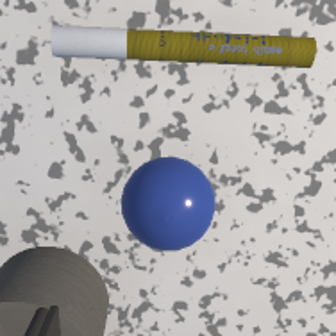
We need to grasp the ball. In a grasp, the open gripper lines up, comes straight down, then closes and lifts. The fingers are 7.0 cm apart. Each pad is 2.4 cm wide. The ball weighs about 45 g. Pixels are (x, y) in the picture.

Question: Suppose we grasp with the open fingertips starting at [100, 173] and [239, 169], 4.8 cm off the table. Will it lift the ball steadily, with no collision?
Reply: No.
